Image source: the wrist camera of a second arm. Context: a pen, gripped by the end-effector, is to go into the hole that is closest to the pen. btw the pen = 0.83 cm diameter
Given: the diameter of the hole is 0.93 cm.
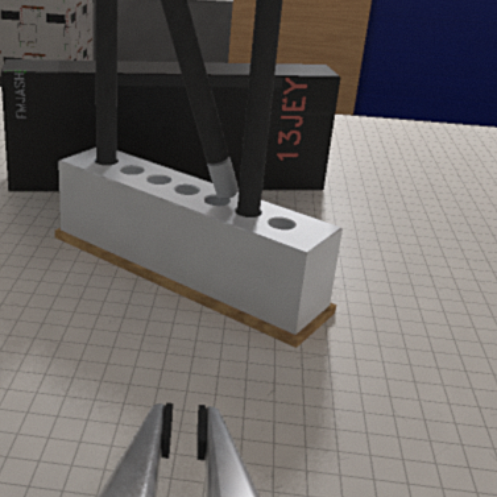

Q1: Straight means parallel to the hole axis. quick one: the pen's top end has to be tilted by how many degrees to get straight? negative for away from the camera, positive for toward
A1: -3°

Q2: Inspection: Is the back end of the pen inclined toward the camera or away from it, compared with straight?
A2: The back end is inclined 3° toward the camera.

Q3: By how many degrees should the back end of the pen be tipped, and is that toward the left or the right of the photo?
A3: 18°, toward the right.

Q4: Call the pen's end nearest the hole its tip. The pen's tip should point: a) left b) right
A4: a

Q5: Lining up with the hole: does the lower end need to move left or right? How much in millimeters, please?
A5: Left, 4.0 mm

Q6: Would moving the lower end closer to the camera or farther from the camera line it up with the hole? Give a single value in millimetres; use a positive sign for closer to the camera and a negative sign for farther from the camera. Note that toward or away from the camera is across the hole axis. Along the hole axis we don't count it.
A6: -0.6

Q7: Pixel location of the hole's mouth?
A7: [216, 200]

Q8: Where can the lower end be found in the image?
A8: [228, 195]

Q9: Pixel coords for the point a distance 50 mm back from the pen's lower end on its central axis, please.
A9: [191, 64]

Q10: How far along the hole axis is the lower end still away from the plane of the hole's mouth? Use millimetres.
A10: 2.7 mm

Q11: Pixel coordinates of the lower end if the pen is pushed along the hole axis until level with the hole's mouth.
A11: [227, 201]
